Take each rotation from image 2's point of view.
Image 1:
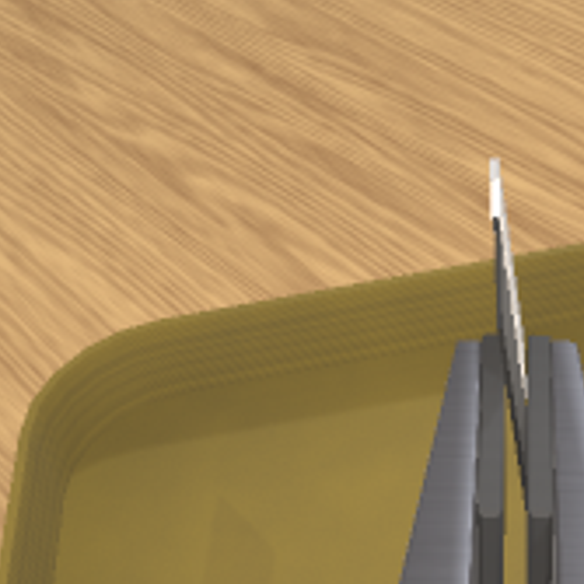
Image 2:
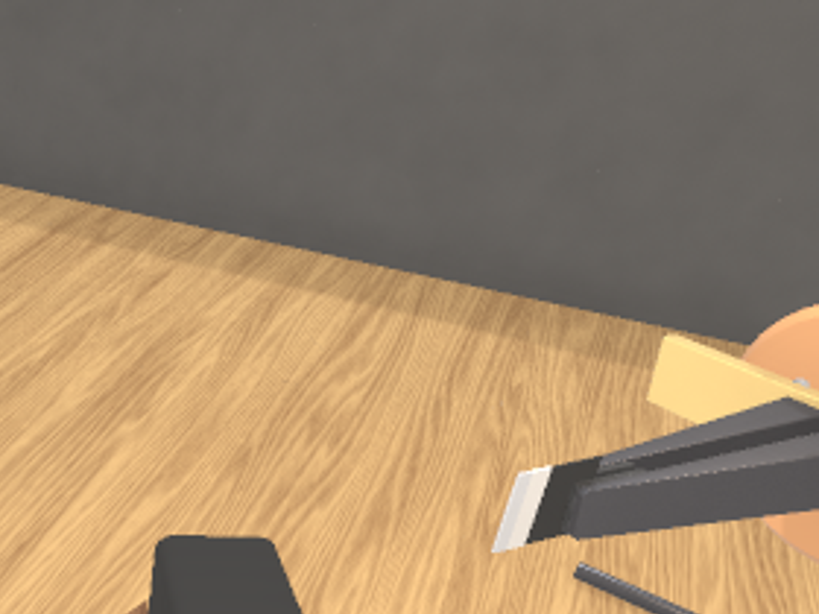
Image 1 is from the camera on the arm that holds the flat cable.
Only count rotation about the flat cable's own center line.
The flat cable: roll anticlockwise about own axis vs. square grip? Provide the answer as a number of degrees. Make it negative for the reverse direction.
-6
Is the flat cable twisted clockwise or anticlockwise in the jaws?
clockwise
